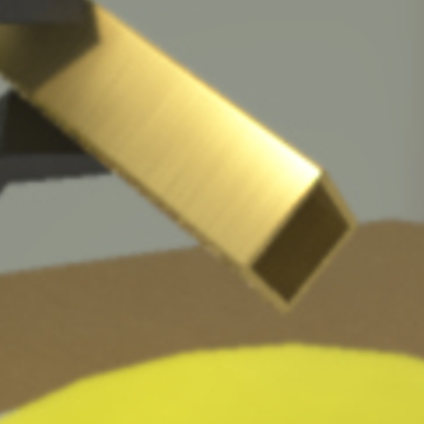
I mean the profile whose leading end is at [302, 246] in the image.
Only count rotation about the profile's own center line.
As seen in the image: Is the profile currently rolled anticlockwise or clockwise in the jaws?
anticlockwise
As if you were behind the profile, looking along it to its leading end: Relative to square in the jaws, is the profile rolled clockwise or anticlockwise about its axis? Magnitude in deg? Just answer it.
clockwise, 30°
